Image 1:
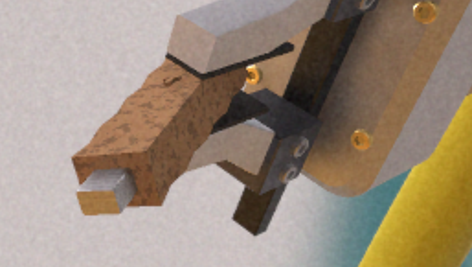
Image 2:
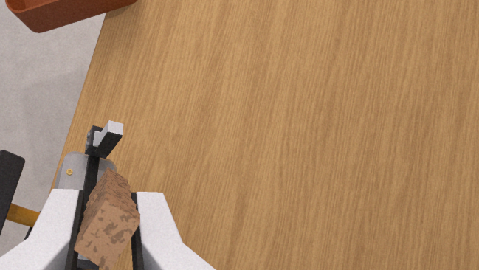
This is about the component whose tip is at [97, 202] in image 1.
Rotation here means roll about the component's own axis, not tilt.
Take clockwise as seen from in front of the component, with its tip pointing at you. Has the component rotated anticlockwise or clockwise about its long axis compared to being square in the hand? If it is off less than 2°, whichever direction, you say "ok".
anticlockwise

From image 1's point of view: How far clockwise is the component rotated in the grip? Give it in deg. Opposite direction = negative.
-31

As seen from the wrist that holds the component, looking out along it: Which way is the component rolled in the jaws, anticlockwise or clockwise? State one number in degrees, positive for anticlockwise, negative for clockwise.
-31

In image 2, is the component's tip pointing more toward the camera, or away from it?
away

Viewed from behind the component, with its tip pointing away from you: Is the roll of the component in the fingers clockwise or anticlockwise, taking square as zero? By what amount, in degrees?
31° clockwise
